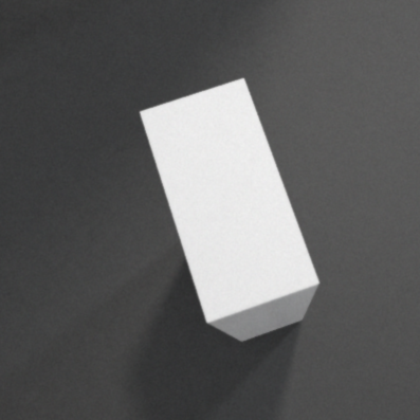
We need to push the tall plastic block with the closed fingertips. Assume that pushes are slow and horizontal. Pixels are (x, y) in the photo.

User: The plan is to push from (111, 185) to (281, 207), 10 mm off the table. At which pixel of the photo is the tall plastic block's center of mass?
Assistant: (242, 243)

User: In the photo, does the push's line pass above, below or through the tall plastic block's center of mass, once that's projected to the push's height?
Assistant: Above it

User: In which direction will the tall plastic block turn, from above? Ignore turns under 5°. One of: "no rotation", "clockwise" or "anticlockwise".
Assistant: clockwise
